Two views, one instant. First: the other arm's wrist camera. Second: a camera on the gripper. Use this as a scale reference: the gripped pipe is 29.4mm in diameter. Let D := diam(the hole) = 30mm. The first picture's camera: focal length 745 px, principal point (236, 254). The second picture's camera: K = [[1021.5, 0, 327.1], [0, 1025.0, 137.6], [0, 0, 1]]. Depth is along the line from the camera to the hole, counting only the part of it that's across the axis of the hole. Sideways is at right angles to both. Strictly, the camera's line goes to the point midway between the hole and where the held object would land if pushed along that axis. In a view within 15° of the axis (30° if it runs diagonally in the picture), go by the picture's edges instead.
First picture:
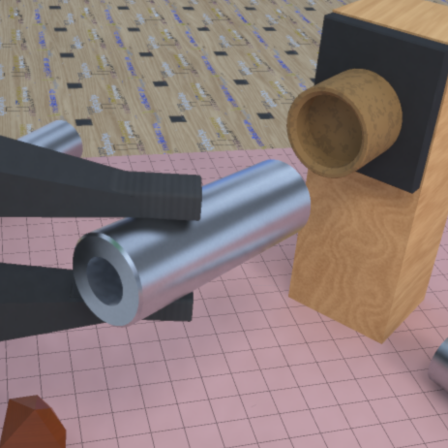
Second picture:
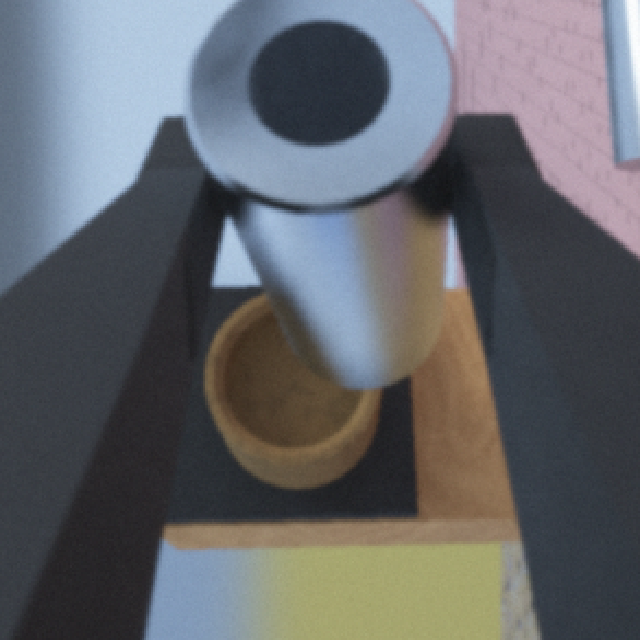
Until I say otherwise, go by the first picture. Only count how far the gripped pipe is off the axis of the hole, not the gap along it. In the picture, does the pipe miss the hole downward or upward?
It misses downward in the picture.
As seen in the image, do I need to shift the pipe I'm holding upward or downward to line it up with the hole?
upward
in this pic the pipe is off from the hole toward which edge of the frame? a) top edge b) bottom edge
b
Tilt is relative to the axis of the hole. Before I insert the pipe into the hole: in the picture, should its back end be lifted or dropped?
Dropped
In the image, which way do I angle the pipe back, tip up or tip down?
Tip up
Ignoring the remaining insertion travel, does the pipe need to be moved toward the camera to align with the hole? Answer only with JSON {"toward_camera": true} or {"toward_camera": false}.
{"toward_camera": true}
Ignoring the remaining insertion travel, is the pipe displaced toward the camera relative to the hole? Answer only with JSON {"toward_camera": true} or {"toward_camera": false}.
{"toward_camera": false}
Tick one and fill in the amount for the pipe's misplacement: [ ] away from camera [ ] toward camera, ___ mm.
Away from camera, 8.2 mm
